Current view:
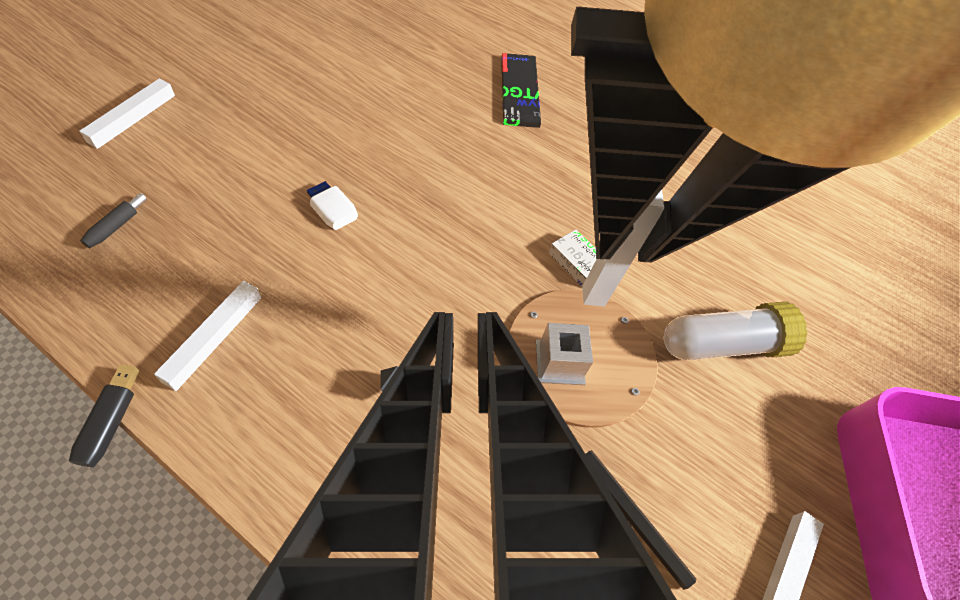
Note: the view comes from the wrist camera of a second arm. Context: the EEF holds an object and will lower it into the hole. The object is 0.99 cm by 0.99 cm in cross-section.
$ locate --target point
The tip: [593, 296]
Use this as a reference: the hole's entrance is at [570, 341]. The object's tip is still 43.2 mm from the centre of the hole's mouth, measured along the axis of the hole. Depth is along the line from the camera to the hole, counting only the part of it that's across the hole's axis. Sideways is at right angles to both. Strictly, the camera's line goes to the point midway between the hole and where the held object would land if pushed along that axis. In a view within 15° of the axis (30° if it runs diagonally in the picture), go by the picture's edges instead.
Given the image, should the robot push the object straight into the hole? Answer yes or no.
Yes. It's lined up and straight, so push it straight in.

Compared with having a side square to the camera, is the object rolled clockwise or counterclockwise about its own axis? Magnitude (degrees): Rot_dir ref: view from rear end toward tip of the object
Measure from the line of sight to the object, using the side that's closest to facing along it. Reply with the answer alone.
28 deg counterclockwise
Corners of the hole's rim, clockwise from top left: [559, 332], [579, 333], [581, 351], [560, 350]
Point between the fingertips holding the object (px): [623, 246]
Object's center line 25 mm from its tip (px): [611, 265]
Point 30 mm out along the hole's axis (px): [585, 312]
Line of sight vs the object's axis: 38 deg
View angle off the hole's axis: 32 deg
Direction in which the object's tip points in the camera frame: [-0.12, 0.52, 0.84]
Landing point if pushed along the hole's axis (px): [570, 341]
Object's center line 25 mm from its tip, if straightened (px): [609, 264]
